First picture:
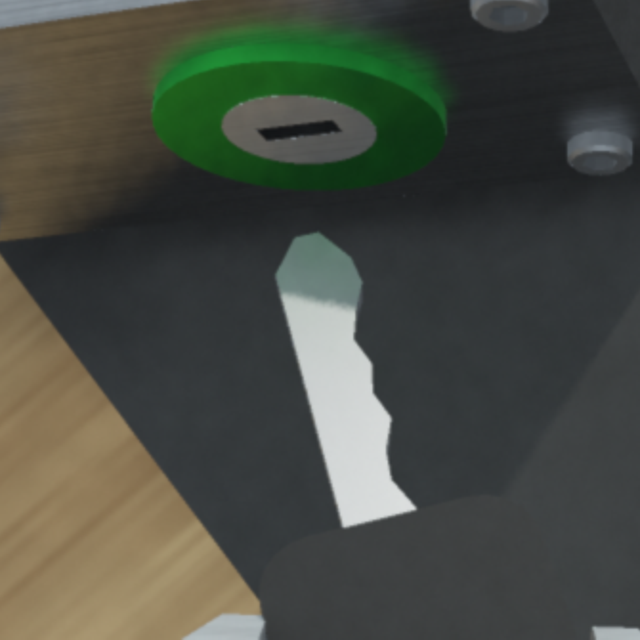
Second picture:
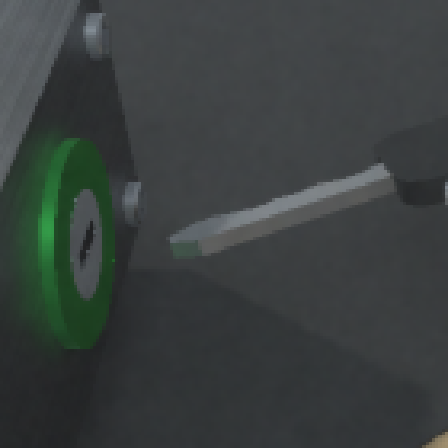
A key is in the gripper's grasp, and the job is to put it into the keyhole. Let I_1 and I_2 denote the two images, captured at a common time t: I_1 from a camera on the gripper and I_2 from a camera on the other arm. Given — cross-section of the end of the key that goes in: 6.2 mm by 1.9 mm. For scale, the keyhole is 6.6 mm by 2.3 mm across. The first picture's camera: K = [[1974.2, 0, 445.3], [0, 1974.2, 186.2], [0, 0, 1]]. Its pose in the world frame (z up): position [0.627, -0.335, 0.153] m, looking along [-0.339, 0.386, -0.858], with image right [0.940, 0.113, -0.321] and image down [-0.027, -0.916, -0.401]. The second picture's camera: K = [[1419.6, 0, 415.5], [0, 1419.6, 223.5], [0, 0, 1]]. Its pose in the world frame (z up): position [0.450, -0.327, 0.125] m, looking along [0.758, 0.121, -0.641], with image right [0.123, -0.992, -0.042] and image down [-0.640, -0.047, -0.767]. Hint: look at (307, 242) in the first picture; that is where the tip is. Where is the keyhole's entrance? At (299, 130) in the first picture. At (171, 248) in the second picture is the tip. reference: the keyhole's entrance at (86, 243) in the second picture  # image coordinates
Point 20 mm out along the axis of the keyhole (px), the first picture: (282, 370)
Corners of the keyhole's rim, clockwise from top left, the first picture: (255, 128), (332, 119), (343, 131), (266, 141)
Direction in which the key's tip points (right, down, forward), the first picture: [-0.26, -0.76, 0.59]
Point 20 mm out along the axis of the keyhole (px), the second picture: (267, 242)
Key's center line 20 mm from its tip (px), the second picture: (342, 191)
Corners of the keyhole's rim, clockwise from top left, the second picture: (91, 216), (94, 232), (82, 271), (78, 255)
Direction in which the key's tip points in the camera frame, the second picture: [-0.94, 0.32, -0.14]
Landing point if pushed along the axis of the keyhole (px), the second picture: (90, 248)
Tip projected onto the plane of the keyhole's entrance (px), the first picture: (314, 136)
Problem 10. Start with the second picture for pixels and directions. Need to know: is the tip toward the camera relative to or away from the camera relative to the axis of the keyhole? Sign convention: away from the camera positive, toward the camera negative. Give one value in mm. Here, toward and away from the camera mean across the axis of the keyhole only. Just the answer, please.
1.5
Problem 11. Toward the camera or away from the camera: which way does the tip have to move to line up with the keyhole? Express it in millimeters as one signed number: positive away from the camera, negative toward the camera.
-1.5
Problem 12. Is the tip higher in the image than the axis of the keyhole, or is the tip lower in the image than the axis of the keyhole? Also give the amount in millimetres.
Lower, 0.5 mm
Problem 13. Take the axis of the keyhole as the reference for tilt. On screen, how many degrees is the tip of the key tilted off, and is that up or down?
18°, down
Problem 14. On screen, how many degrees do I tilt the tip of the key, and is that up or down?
18°, up
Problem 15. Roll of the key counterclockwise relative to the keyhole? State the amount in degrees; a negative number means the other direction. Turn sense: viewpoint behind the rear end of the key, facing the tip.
-20
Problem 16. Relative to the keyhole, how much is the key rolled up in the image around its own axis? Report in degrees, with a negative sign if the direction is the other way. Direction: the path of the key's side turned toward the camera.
20
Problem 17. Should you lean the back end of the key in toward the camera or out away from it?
toward
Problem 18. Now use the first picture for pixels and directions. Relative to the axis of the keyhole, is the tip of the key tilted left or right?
Left
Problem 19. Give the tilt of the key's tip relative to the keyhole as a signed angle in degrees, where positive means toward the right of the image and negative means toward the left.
-16°
